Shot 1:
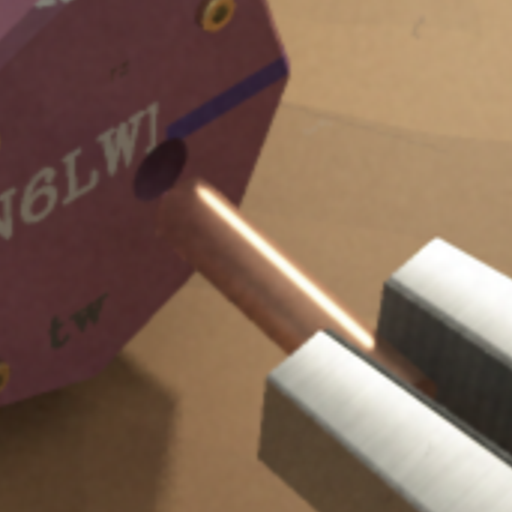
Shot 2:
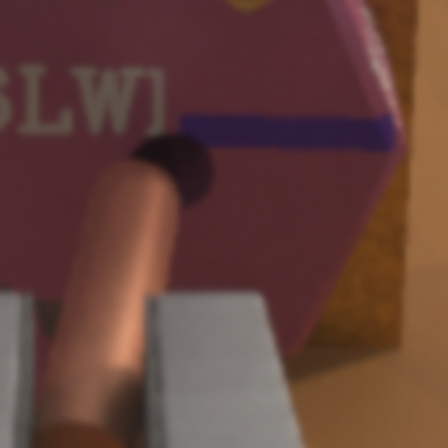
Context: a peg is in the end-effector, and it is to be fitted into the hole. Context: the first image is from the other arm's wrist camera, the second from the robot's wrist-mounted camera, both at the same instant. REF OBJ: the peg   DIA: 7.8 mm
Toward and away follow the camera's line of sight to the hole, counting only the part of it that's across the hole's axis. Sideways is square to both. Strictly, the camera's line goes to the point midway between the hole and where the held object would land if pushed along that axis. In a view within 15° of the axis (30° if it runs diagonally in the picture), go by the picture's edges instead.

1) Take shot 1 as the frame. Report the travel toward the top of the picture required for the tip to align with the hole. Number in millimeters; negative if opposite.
1.8
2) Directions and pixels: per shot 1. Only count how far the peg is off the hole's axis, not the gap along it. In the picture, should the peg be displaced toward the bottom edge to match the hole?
No
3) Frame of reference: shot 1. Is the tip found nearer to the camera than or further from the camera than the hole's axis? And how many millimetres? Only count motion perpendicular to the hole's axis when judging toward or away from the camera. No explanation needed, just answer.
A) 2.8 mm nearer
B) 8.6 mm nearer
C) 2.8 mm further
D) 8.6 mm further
A
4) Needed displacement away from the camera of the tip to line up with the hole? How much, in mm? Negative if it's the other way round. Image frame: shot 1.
2.8
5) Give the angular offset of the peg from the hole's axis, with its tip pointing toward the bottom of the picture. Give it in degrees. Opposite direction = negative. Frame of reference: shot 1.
-4
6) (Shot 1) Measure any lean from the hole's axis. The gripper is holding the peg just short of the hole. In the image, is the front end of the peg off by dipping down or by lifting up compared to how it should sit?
up
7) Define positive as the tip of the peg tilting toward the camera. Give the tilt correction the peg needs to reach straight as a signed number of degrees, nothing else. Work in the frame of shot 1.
4
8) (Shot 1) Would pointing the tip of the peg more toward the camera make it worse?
No
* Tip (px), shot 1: (182, 208)
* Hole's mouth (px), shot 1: (160, 170)
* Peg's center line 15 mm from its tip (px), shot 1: (272, 289)
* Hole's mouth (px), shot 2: (171, 171)
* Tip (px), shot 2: (135, 200)
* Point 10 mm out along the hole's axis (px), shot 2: (170, 233)
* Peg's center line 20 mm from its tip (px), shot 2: (106, 336)
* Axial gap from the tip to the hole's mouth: 6.8 mm
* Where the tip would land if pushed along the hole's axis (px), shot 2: (137, 159)
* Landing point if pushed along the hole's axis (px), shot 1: (139, 175)
